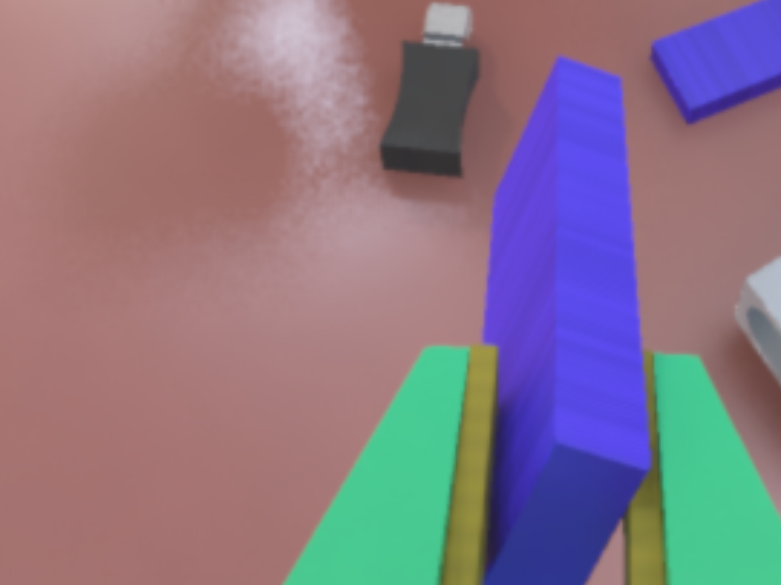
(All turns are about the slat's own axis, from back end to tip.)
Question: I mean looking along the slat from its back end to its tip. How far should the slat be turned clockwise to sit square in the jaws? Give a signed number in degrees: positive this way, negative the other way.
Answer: -20
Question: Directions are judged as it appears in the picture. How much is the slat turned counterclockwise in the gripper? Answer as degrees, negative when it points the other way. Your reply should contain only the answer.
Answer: -20
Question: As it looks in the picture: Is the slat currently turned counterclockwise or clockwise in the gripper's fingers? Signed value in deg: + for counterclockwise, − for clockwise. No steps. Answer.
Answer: -20
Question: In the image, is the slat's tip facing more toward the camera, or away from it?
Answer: away
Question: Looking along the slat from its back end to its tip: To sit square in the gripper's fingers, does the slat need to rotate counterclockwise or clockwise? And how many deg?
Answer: counterclockwise, 20°
